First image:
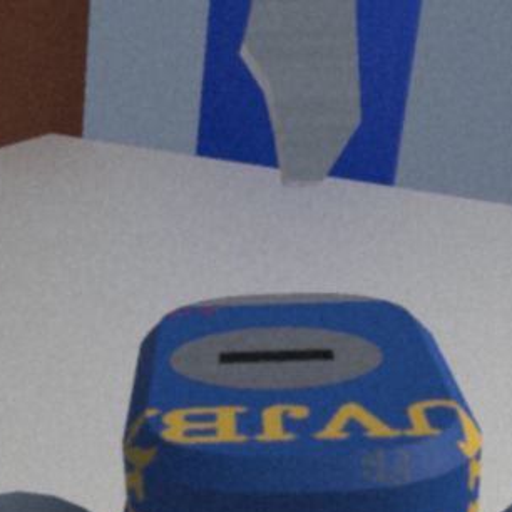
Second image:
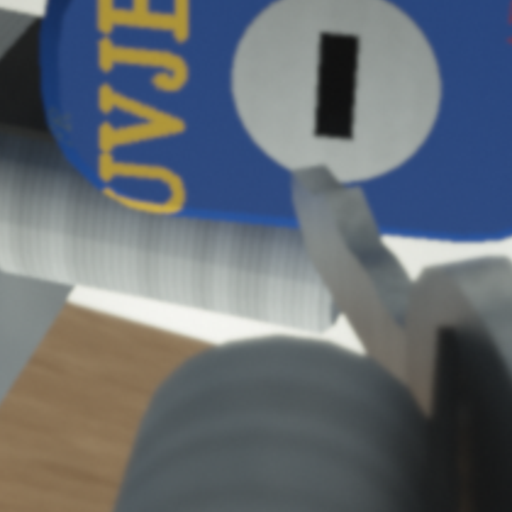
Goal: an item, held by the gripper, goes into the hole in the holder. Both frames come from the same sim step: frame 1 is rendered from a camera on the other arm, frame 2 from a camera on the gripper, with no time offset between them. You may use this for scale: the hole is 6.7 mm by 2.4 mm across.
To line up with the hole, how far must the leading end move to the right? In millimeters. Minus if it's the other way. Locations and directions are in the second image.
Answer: +1
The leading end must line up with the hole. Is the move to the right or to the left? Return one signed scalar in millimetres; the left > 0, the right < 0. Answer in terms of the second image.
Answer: -1
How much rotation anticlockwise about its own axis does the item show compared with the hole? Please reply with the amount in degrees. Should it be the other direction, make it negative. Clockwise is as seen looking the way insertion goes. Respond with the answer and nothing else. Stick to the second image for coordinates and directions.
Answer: +7
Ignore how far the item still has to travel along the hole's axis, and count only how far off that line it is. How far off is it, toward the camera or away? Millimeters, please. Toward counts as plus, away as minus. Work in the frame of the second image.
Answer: -2 mm
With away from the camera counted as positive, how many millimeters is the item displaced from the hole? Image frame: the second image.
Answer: 2 mm
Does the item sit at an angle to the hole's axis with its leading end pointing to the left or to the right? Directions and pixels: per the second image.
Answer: left
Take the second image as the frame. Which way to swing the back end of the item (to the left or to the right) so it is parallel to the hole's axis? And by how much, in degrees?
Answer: 20 degrees left
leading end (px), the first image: [302, 184]
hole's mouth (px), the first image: [275, 356]
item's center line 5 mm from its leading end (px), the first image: [297, 88]
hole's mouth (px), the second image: [336, 86]
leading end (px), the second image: [308, 182]
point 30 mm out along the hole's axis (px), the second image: [293, 339]
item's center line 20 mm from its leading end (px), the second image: [419, 357]
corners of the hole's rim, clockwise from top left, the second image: [319, 30], [360, 35], [353, 140], [313, 136]
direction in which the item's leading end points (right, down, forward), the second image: [-0.35, -0.55, 0.76]
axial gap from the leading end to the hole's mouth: 10 mm
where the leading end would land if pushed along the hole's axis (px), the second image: [321, 110]
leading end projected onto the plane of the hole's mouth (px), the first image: [304, 360]
